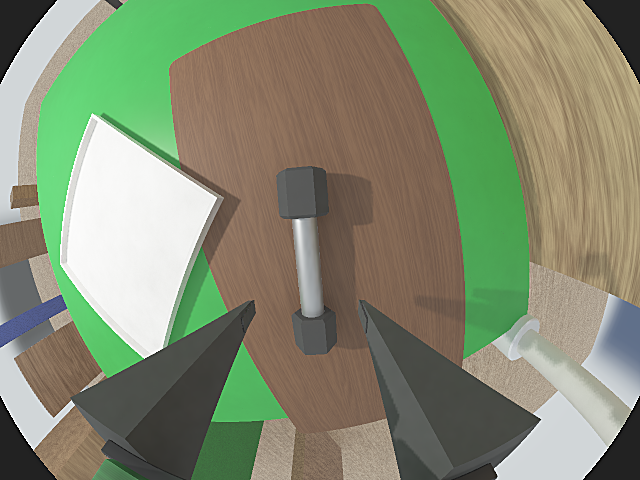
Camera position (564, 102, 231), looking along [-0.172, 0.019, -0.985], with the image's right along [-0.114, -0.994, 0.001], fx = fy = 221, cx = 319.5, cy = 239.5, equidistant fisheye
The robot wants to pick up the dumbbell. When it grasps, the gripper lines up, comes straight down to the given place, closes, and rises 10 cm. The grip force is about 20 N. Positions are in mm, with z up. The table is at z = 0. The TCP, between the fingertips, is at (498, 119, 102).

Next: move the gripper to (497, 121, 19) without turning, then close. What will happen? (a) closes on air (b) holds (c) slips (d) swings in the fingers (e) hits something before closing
b

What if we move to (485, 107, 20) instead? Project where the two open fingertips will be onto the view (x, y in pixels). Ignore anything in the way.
(290, 281) and (357, 280)

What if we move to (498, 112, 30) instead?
(282, 272) and (353, 271)

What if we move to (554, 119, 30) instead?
(266, 215) and (340, 213)

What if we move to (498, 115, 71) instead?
(269, 288) and (356, 288)

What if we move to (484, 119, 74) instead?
(268, 307) and (353, 306)

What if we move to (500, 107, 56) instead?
(282, 279) and (363, 278)

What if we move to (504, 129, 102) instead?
(239, 300) and (341, 301)

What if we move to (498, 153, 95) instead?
(215, 303) and (306, 307)
